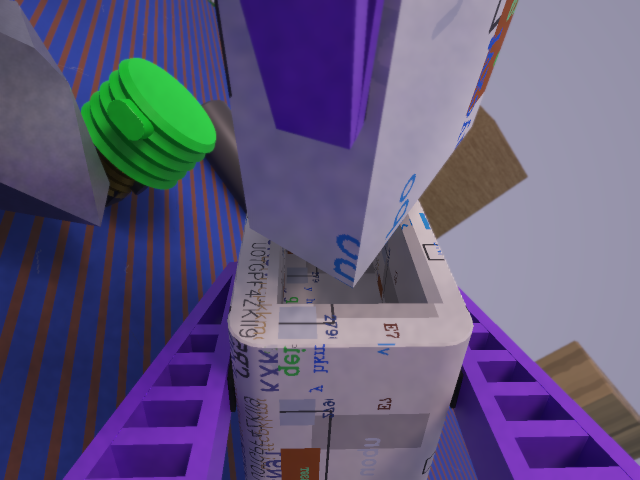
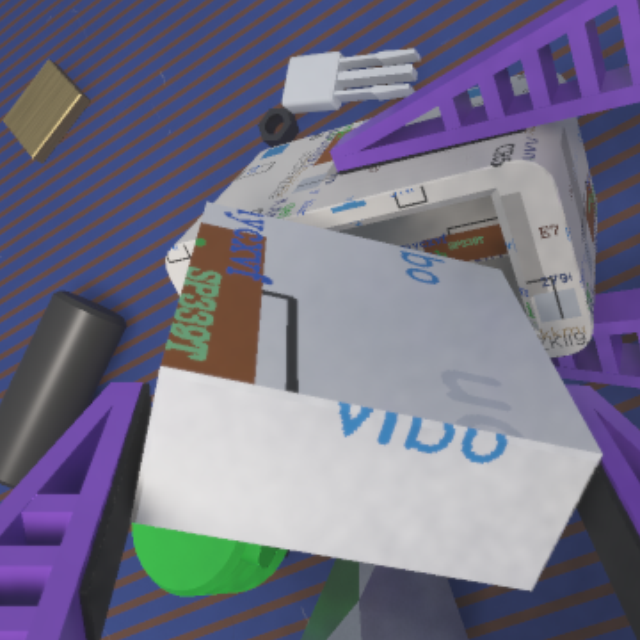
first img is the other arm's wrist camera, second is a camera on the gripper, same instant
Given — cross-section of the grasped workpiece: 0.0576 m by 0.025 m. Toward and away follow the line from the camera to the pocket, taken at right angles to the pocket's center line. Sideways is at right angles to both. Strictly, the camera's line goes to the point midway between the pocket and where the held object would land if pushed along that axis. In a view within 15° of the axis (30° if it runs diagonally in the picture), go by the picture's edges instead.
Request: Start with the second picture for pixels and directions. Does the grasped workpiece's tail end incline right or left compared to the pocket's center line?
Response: Right
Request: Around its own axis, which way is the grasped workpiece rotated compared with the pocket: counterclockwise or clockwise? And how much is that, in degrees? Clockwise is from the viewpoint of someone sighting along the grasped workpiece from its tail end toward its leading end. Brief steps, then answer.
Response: Across its leading end, its midline runs from (198, 261) to (474, 322)
Matched to the pocket, that would run from (209, 340) to (477, 243)
So it's rolled about 36° clockwise
Final answer: 36 degrees clockwise
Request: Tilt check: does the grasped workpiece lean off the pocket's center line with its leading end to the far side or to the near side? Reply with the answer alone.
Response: Far side
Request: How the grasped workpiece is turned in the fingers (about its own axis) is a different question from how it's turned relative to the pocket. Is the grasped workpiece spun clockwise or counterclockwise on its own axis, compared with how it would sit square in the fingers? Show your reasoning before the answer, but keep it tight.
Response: Across its leading end, its midline runs from (198, 261) to (474, 322)
Square in the fingers, that would run from (196, 291) to (481, 294)
So it's rolled about 13° clockwise
Final answer: Clockwise
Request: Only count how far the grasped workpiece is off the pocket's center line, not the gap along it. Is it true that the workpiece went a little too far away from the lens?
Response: No
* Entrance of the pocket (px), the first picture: (340, 212)
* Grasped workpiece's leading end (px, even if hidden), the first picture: (371, 174)
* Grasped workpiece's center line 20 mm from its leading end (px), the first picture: (383, 101)
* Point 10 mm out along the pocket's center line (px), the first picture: (343, 175)
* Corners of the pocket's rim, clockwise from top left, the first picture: (284, 159), (380, 160), (430, 296), (276, 296)
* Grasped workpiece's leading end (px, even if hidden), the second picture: (340, 292)
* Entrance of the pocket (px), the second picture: (365, 294)
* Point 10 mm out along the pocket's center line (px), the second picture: (352, 319)
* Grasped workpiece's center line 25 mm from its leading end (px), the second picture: (347, 357)
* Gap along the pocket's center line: 10.1 mm
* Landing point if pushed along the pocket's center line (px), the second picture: (353, 267)
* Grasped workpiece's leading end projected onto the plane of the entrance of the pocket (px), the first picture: (367, 212)
